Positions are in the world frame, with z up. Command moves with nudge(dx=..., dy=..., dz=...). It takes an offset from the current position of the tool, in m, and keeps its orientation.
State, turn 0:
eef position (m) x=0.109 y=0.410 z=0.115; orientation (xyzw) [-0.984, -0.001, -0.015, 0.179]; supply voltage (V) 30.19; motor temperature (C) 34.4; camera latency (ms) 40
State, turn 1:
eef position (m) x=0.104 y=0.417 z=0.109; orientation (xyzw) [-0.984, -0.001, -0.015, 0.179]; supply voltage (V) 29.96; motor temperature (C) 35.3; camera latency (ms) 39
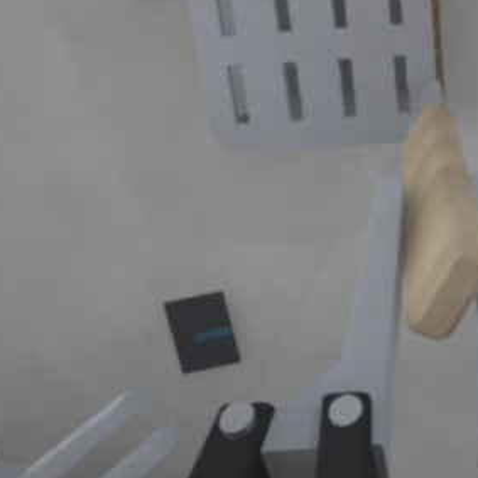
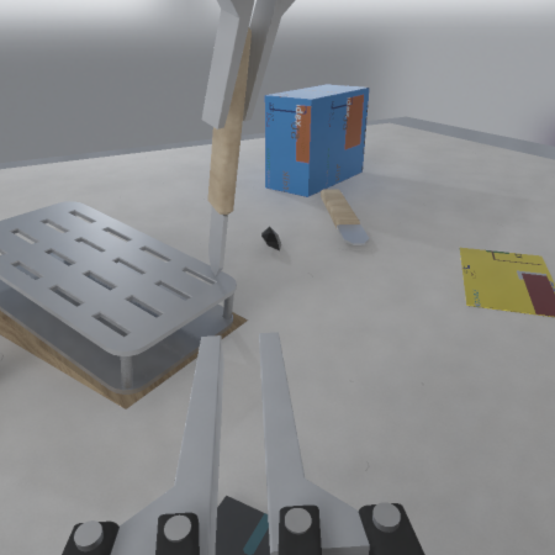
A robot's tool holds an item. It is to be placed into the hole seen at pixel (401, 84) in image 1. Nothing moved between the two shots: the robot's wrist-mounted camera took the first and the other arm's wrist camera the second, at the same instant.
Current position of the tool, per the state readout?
x=0.104 y=0.417 z=0.109

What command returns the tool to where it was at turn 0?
nudge(dx=0.005, dy=-0.007, dz=0.006)

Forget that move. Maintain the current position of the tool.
nudge(dx=0.000, dy=0.000, dz=0.000)
